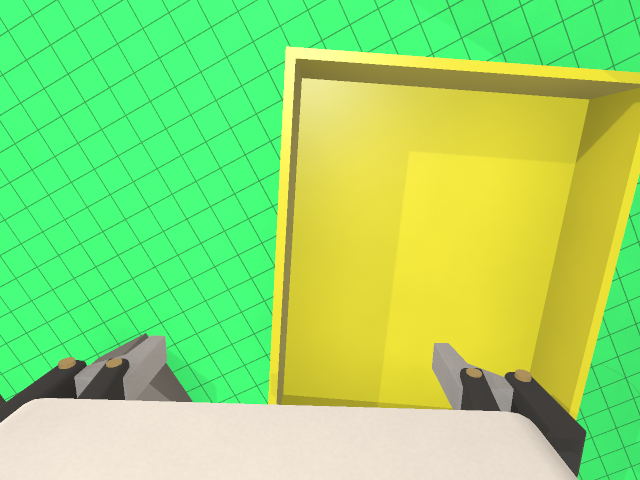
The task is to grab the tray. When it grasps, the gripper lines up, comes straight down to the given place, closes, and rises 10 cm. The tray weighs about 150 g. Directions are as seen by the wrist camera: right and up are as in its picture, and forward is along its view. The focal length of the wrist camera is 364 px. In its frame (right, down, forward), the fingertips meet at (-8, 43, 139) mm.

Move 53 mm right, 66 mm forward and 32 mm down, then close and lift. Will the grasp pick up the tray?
No.
